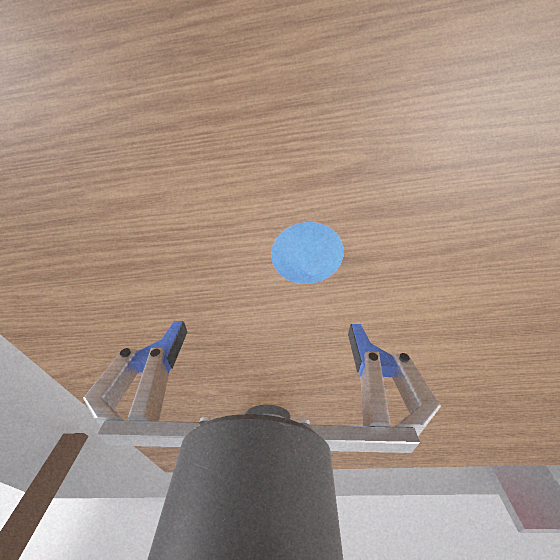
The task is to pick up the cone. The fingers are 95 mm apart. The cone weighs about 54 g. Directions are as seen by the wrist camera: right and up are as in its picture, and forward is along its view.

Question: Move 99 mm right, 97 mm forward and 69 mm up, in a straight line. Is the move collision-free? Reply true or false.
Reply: true

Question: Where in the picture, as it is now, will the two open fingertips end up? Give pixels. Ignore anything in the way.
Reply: (325, 236) and (425, 237)

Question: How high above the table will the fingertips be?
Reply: 22 mm

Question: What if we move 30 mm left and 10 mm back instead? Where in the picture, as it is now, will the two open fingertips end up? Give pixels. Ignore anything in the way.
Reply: (123, 330) and (298, 333)

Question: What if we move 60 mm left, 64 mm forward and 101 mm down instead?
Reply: (142, 433) and (256, 436)

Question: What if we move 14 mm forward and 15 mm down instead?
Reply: (193, 346) and (343, 348)

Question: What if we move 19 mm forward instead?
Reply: (196, 320) and (341, 322)

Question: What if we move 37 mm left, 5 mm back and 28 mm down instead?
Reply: (117, 378) and (285, 381)

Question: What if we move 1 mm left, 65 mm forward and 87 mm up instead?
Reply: (213, 208) and (326, 209)

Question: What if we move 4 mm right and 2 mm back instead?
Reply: (192, 327) and (358, 330)

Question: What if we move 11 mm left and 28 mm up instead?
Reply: (167, 277) and (330, 280)
